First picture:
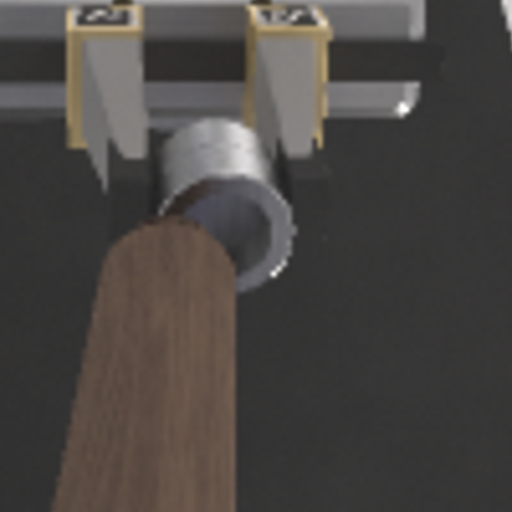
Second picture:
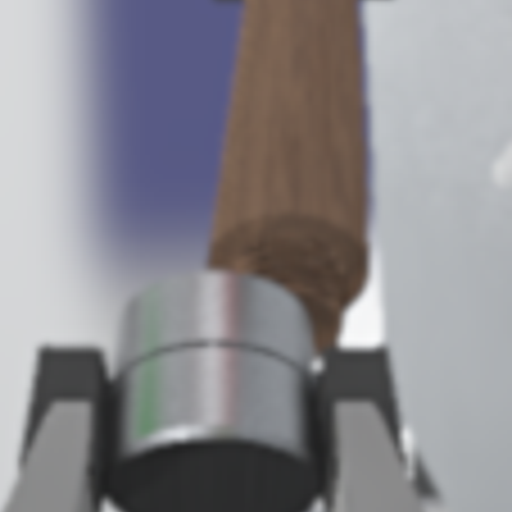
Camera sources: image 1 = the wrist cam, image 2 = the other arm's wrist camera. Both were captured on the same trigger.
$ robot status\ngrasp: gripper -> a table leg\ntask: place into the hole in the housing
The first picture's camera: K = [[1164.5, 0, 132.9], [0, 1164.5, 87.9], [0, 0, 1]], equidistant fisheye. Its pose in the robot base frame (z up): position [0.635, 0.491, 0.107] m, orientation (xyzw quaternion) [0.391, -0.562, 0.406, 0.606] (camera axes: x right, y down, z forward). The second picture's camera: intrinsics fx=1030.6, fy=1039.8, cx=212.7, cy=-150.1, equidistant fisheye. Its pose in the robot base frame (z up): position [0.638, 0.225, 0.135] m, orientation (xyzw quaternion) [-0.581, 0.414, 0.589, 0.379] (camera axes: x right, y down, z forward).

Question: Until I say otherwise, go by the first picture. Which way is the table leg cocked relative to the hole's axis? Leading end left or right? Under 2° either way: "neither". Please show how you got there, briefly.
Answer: Leading end at (171, 252)
50 mm back along its center line: (153, 429)
If it were straight, that would be at (188, 430)
The difference has a component of 34.8 px left
At about 7.33 px/mm, that's 34.8 / 7.33 = 4.7 mm
Its tail end leans asin(4.7 / 50) = 5° that way, so its leading end points right
=> Right
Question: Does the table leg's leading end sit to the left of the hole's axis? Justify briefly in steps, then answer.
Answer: Leading end at (171, 252), hole at (223, 236)
Gap along the axis ≈ 2.5 mm
Pushed straight in, it lands at (171, 245)
Its miss has a component of 53.4 px left
Scale that way ≈ 5.71 px/mm
Offset = 53.4 / 5.71 = 9.4 mm
=> Yes
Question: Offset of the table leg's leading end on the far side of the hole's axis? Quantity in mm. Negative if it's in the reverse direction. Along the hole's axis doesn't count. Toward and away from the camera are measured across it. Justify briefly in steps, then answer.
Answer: The first picture: leading end at (171, 252), hole at (223, 236)
The second picture: leading end at (285, 330), hole at (213, 337)
Let g be the gap along the axis, d the offset away from the first picture's camera, and s the offset to the right in the first picture
s ≈ -9.4 mm
In the first picture it looks 1.0 mm out along the axis: 0.49 g + 0.87 d + 0.04 s = 1.0
In the second picture it looks 0.8 mm out along the axis: 0.75 g - 0.65 d + 0.1 s = 0.8
Solving: g = 2.5 mm, d = 0.2 mm
=> 0.2
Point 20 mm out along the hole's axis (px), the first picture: (234, 296)
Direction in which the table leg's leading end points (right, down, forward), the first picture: [0.08, -0.36, 0.93]
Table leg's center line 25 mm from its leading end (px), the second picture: (292, 204)
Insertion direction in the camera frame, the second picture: [0.00, 0.37, -0.93]
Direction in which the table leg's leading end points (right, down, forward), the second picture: [-0.10, 0.37, -0.92]
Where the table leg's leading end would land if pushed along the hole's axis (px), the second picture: (286, 344)
